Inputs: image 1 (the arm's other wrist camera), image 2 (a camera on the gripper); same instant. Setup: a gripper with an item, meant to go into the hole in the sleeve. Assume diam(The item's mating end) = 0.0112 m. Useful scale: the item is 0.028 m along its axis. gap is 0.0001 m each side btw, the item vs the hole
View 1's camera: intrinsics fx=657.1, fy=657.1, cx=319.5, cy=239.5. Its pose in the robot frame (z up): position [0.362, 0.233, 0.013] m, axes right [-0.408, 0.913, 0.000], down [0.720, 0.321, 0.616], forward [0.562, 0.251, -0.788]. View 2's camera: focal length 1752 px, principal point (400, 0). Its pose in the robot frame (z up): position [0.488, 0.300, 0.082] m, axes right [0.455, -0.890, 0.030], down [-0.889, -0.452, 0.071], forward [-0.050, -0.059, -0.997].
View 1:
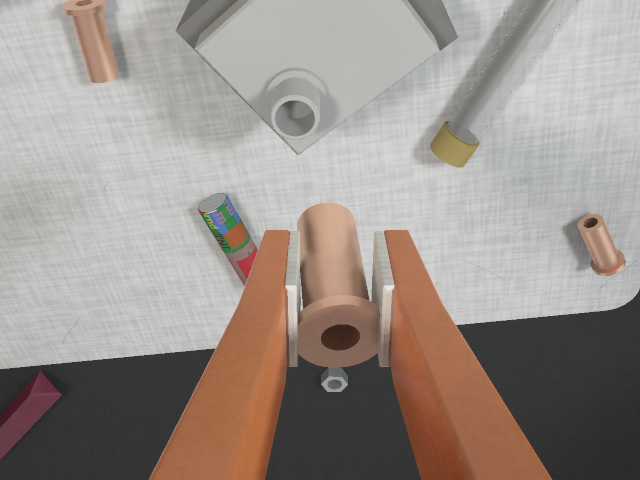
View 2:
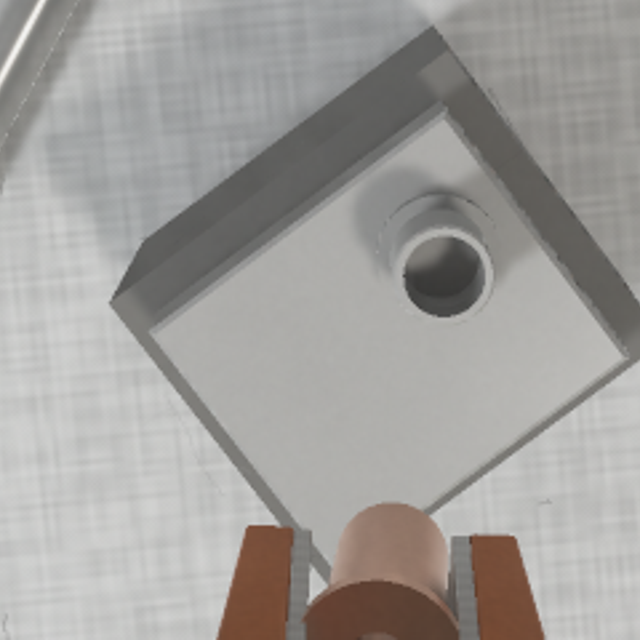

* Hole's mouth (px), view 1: (294, 118)
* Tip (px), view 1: (326, 225)
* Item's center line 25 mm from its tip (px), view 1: (338, 324)
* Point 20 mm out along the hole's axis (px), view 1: (292, 154)
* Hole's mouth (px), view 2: (444, 276)
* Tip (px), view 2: (392, 558)
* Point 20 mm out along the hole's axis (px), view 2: (453, 312)
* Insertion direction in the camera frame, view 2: [-0.03, -0.07, 1.00]
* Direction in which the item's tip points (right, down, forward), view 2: [0.04, -0.02, 1.00]
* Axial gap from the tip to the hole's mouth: 68 mm
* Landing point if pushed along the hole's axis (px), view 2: (379, 366)
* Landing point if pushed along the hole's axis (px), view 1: (324, 75)
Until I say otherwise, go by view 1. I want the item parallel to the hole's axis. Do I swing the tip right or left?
Right
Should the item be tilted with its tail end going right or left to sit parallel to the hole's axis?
Left
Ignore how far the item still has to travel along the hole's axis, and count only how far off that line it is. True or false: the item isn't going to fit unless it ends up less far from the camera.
False
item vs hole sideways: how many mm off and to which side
8 mm, right
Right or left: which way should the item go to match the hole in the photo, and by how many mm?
Left, 8 mm
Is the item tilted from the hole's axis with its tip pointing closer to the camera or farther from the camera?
Closer
